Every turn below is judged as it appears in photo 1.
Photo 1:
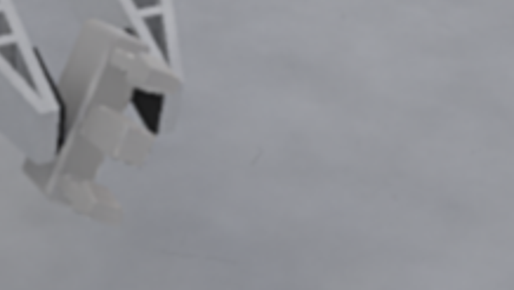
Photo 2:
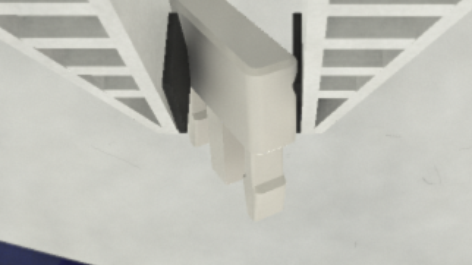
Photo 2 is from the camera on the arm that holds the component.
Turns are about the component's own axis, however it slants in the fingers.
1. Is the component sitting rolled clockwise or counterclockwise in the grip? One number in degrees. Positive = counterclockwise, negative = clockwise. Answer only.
-31.4
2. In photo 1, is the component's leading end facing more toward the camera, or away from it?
toward
